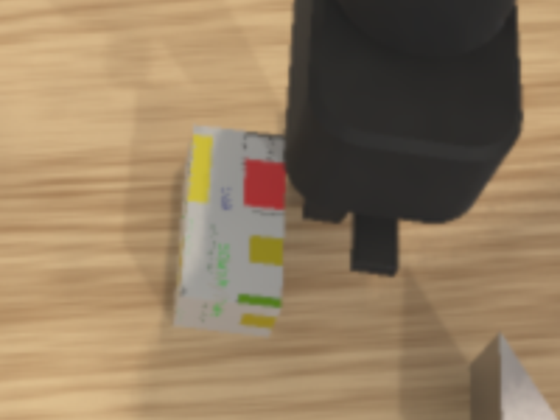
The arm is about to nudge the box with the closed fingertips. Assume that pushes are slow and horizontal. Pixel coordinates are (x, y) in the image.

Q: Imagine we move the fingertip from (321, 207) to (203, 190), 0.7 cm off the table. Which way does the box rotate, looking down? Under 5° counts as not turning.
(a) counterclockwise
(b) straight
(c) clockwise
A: a
